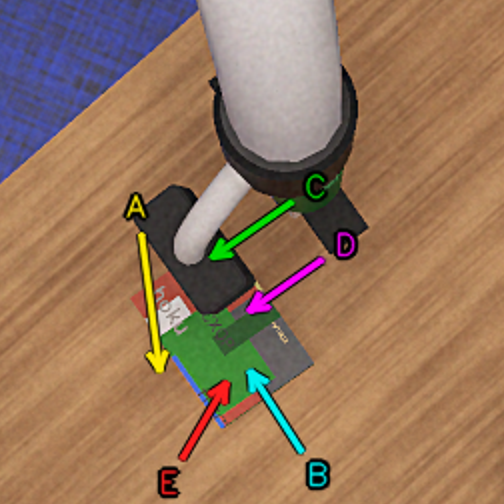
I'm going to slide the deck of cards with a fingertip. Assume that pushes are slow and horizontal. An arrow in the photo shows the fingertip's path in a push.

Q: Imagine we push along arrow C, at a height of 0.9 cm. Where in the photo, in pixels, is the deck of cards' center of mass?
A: (223, 331)

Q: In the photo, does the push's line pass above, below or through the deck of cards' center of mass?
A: Above it

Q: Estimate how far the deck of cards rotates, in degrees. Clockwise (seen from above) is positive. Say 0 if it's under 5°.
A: -13
